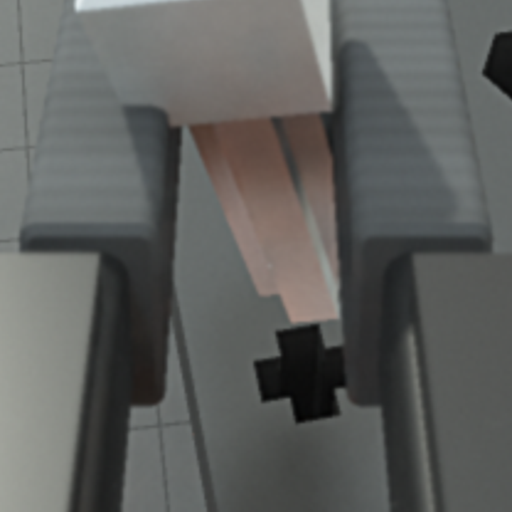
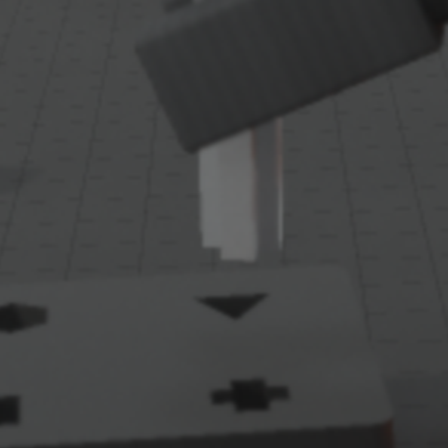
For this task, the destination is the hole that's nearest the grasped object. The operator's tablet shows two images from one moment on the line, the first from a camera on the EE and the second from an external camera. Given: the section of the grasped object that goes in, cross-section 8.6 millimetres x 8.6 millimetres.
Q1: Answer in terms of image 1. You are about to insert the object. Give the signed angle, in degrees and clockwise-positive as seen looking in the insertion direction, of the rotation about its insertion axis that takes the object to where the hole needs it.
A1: -11°
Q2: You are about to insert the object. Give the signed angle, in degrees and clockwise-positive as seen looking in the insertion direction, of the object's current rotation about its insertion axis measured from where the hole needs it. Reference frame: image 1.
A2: +11°
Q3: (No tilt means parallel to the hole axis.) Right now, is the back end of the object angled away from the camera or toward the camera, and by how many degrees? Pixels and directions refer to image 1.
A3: Toward the camera, 3 degrees
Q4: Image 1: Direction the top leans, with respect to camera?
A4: Toward the camera.
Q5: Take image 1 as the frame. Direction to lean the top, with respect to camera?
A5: Away from the camera.
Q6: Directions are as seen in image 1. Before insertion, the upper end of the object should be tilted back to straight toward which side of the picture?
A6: Right
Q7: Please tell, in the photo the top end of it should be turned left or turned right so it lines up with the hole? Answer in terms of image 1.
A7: right
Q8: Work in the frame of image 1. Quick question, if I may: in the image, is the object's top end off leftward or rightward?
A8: It is off 10° leftward.
